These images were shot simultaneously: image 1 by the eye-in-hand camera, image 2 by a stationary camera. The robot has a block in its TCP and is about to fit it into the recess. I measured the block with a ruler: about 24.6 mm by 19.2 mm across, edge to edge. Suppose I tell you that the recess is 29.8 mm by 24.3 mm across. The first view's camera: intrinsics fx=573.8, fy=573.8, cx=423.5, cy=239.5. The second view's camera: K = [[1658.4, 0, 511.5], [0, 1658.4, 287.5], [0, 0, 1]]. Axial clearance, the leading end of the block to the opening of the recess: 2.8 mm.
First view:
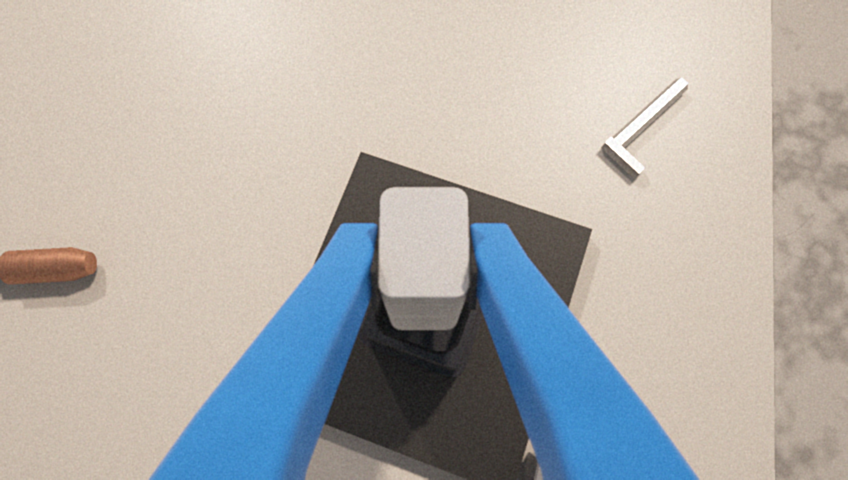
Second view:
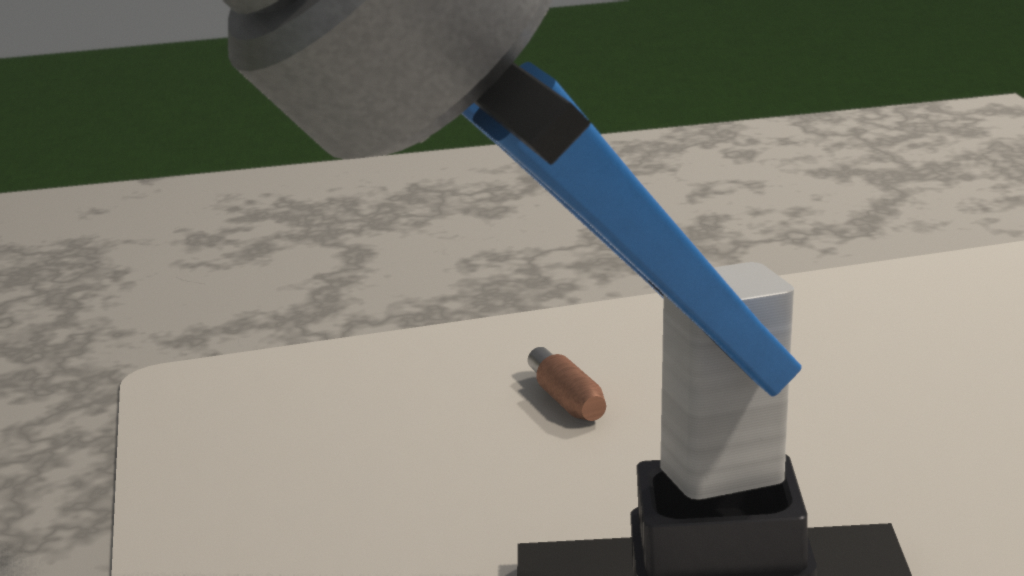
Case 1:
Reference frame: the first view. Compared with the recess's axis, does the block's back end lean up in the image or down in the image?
up
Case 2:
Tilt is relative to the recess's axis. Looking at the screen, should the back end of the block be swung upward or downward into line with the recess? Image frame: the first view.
downward
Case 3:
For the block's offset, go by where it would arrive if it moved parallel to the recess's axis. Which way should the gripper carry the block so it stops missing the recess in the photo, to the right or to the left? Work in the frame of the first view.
It should carry it to the right.
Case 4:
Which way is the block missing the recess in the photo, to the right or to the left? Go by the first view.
It's missing it to the left.
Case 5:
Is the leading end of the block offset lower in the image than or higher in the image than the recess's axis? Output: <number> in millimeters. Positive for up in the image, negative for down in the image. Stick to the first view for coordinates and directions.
1.5
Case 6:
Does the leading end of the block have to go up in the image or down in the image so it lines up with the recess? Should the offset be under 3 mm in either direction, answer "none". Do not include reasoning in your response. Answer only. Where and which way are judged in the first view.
none
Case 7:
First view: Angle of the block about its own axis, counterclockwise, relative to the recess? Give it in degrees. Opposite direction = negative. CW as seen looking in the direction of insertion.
20
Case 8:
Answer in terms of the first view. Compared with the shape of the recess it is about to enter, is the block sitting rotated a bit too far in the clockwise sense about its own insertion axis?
No
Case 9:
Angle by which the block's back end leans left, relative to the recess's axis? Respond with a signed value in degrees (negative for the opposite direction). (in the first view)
-1
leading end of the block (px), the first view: (423, 287)
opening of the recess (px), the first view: (429, 294)
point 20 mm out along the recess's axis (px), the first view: (428, 282)
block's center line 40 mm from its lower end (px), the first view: (423, 250)
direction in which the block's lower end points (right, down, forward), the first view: [0.00, 0.29, 0.96]
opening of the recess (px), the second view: (718, 487)
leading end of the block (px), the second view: (721, 473)
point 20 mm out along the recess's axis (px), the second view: (717, 409)
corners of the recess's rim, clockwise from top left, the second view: (650, 466), (776, 459), (791, 510), (658, 517)
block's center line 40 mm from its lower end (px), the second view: (727, 313)
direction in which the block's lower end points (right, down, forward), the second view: [0.02, 0.93, 0.38]
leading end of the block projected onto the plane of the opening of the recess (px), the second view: (722, 483)
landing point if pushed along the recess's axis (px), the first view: (424, 289)
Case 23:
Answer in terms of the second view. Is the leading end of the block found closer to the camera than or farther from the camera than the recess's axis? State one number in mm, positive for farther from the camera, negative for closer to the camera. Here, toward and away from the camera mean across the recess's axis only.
2.0
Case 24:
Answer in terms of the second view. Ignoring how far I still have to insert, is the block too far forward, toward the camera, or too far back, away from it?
It's too far back.
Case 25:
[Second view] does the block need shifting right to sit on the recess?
no
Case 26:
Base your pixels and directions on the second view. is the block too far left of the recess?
no
